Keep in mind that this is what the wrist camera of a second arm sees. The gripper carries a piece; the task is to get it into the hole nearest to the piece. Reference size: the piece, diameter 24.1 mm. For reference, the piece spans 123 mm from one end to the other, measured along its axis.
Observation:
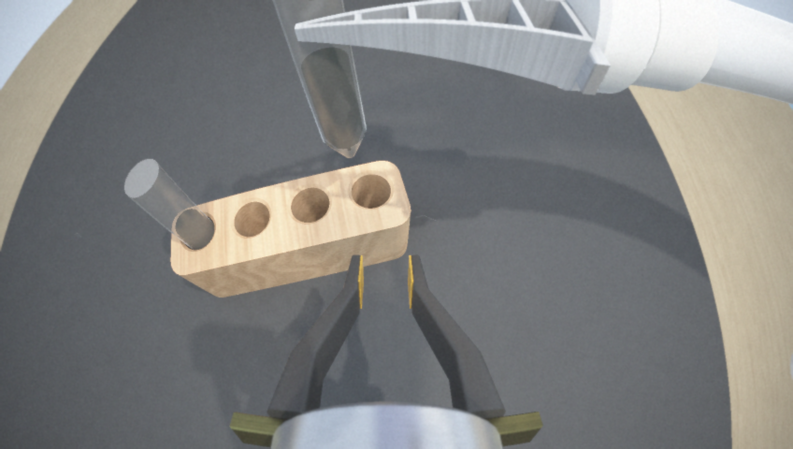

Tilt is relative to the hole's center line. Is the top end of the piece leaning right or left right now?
Left

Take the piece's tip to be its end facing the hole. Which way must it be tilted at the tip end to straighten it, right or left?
left

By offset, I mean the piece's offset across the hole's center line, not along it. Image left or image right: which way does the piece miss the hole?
Image left

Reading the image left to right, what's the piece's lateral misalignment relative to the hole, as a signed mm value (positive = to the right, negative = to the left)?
-9.6 mm

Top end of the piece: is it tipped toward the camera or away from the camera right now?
toward

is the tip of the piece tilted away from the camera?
yes

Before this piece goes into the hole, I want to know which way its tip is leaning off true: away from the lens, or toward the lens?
Away from the lens

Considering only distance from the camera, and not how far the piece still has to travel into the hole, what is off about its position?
It is too far from the camera
